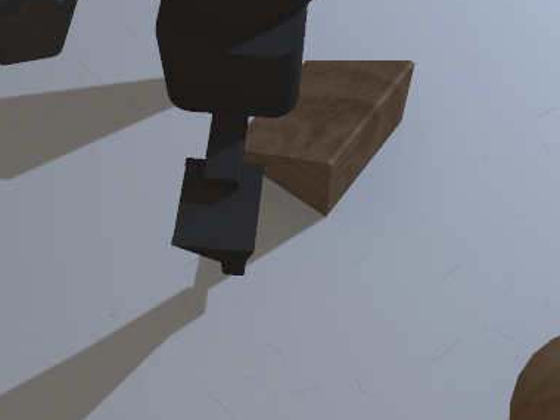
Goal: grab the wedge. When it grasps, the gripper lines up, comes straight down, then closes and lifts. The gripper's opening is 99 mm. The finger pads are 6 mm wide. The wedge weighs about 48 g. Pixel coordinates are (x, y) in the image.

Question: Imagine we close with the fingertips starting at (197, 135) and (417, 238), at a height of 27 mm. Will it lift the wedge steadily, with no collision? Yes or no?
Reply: No
